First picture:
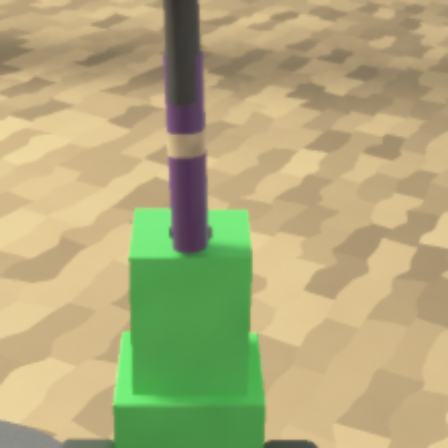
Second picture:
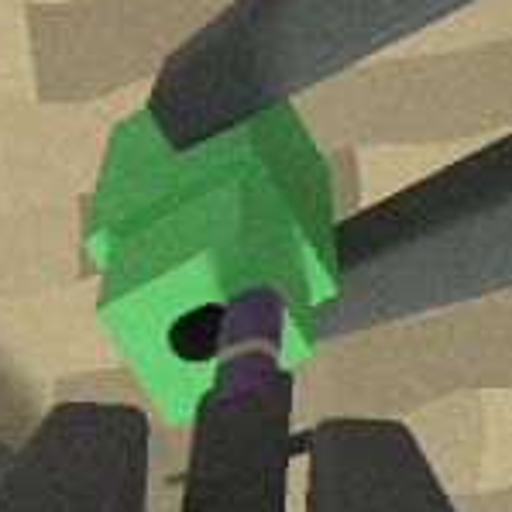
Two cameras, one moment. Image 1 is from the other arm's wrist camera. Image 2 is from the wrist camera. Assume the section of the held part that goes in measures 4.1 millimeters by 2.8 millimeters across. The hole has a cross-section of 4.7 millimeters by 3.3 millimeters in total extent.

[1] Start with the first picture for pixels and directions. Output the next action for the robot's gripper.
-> Swing the held part's tail end 3° right and 4° towards the camera, pivoting on its tip. Twist it 7° counterclockwise, as seen from its tail end. Shift the held part 3.8 mm away from the camera. Then guide it straight in.
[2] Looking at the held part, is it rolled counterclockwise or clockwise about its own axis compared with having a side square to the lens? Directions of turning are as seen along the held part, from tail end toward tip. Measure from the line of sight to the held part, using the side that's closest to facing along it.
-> clockwise
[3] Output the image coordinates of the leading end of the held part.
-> [190, 245]
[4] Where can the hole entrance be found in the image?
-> [191, 232]
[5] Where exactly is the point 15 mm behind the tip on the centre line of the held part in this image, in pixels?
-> [182, 43]
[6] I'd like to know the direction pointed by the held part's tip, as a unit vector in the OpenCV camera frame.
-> [0.05, 0.87, 0.49]
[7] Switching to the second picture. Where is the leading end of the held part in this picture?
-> [253, 308]
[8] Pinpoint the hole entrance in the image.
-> [203, 333]
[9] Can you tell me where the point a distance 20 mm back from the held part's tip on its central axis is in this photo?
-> [236, 467]
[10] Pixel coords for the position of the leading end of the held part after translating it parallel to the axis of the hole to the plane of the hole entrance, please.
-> [253, 306]
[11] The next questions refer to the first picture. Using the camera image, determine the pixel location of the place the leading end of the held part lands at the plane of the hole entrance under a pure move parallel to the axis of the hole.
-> [190, 249]
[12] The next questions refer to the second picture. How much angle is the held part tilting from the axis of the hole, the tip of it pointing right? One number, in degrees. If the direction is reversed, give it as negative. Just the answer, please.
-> 2
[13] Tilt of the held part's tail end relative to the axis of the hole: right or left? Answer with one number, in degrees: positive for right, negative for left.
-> -2
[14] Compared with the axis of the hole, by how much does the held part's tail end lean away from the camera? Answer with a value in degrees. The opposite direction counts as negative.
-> 4
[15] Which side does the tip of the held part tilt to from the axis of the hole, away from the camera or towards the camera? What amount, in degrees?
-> towards, 4°
